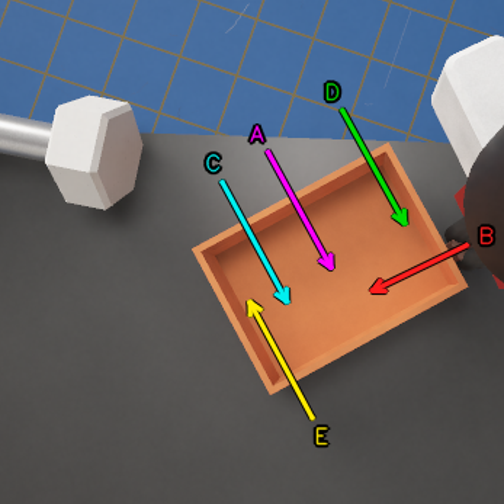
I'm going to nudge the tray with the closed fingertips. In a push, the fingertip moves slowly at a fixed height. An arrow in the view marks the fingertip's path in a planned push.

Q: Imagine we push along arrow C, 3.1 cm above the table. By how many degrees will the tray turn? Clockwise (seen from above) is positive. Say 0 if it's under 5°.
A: -36

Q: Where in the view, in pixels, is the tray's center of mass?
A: (331, 269)

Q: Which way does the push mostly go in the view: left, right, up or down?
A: down

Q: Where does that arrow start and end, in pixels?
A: From (222, 181) to (286, 301)
